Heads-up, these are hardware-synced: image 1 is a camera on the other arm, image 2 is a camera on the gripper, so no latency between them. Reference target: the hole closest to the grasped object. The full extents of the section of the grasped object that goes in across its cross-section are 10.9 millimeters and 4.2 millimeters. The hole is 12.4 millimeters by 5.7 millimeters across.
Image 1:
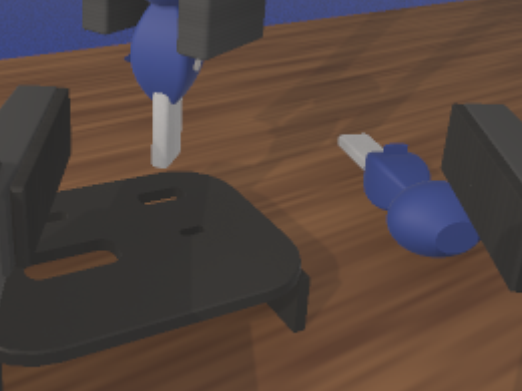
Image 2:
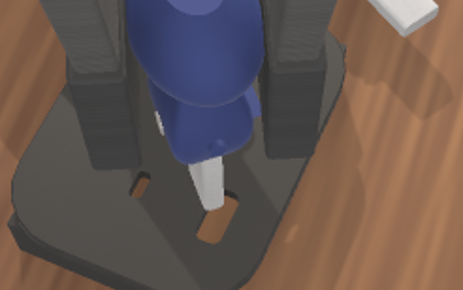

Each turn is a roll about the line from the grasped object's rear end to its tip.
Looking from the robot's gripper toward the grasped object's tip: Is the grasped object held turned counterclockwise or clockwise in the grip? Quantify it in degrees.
counterclockwise, 15°

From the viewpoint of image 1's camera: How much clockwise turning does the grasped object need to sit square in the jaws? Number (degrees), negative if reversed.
15

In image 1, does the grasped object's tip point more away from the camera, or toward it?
away

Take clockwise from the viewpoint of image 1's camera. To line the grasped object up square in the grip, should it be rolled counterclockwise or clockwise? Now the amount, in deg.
clockwise, 15°

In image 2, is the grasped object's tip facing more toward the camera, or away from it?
away
